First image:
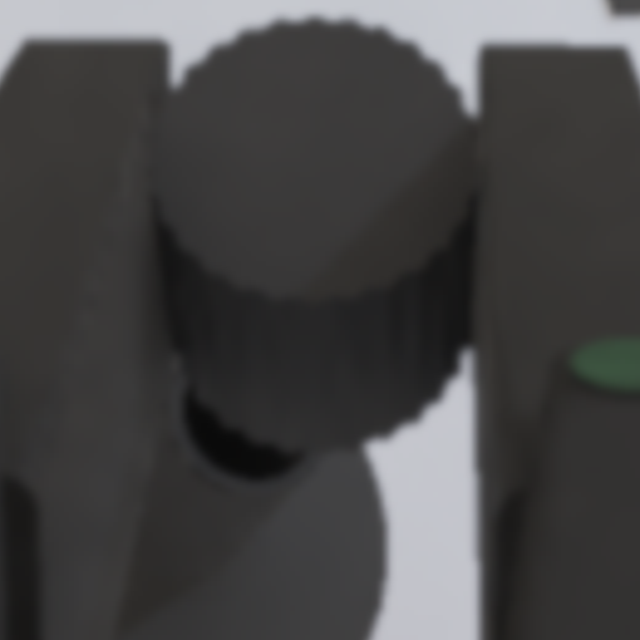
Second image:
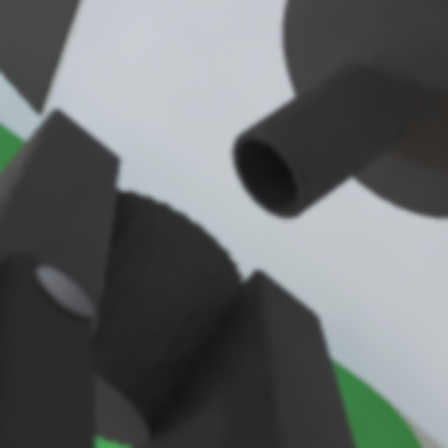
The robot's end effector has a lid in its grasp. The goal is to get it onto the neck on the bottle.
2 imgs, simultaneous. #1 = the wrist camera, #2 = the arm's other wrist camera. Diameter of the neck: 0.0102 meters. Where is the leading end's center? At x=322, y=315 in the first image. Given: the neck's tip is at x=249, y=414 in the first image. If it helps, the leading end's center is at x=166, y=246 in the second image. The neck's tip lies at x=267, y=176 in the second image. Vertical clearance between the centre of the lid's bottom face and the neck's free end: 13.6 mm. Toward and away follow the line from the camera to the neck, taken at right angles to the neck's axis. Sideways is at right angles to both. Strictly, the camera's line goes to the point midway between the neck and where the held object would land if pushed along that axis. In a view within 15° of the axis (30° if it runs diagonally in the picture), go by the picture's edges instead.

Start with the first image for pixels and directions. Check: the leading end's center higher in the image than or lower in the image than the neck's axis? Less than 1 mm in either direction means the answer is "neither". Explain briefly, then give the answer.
Leading end at x=322, y=315, neck at x=249, y=414
Gap along the axis ≈ 13.6 mm
Pushed straight on, it lands at x=249, y=403
Its miss has a component of 11.3 px toward the top of the picture
Scale that way ≈ 15.73 px/mm
Offset = 11.3 / 15.73 = 0.7 mm
=> neither
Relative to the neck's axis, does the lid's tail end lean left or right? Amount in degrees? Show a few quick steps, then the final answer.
Leading end at x=322, y=315
10 mm back along its center line: x=317, y=226
If it were straight, that would be at x=382, y=242
The difference has a component of 61.7 px left
At about 18.14 px/mm, that's 61.7 / 18.14 = 3.4 mm
Its tail end leans asin(3.4 / 10) = 20° that way, so its leading end points right
=> left, 20°
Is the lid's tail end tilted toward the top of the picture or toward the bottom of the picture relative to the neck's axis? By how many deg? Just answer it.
up, 4°
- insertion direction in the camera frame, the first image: [-0.30, 0.46, 0.83]
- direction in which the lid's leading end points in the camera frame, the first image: [0.04, 0.55, 0.84]
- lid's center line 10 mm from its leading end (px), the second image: x=112, y=328
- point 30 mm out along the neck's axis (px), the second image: x=40, y=334
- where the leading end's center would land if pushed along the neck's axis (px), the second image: x=263, y=178
